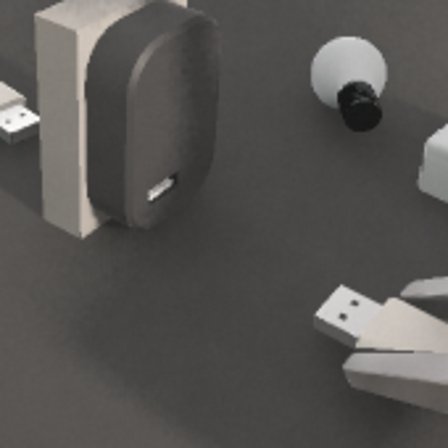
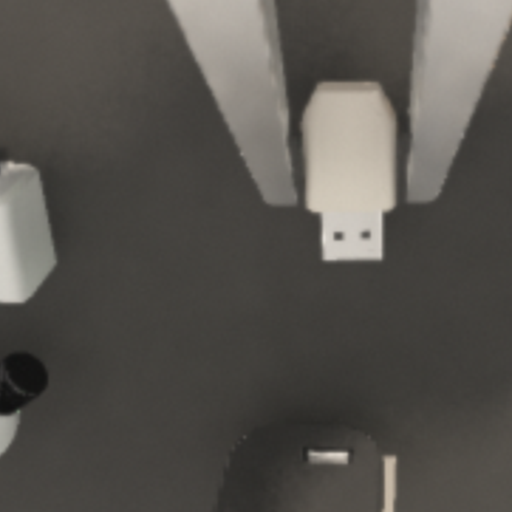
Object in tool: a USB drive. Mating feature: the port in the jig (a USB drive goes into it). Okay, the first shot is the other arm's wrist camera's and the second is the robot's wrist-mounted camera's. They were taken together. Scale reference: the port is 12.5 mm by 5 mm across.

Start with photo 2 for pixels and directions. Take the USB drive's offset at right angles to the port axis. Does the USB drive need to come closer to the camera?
Yes.
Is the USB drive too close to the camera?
No.
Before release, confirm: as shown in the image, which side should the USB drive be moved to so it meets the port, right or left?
Left
